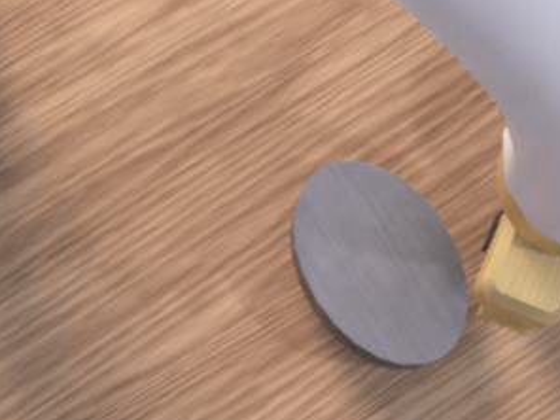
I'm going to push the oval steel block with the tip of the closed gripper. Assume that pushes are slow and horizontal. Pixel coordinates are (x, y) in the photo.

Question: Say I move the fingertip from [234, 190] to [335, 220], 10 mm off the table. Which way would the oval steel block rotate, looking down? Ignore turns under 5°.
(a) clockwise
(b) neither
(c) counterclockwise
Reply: a
